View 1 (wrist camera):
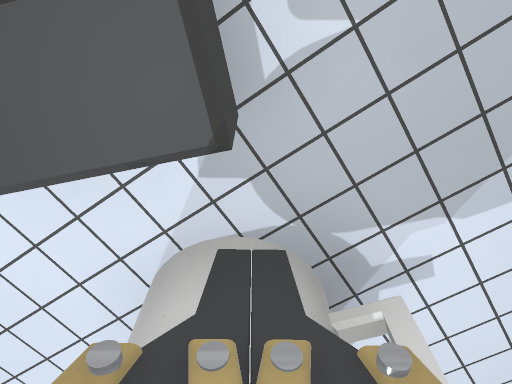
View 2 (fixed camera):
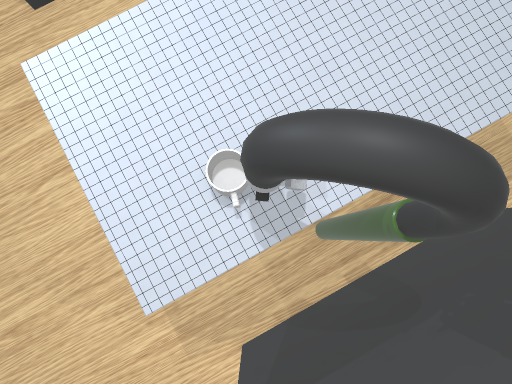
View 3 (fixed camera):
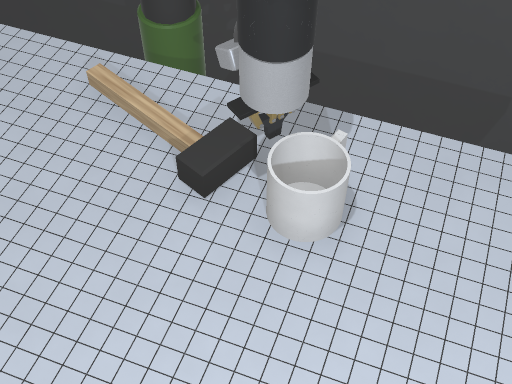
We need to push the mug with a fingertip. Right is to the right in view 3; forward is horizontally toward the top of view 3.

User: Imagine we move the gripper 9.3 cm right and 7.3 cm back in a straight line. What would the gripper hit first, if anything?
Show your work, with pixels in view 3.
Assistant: Path of the gripper's tip: (272, 134) to (366, 186)
Height above the table: 5.6 cm to 5.6 cm
After 2.5 cm, a finger hits the mug at (284, 137).
Answer: The mug
